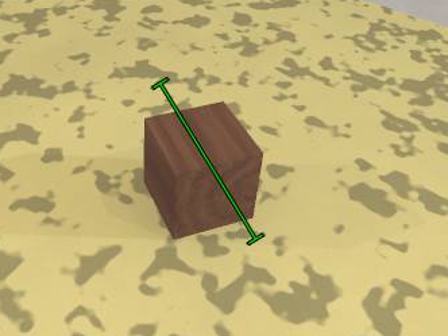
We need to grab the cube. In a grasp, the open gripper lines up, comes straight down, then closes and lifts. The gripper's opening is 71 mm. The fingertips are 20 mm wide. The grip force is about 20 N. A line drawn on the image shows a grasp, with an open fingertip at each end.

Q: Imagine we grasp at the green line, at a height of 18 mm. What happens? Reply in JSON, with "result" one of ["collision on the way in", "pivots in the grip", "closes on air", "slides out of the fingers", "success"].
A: {"result": "success"}
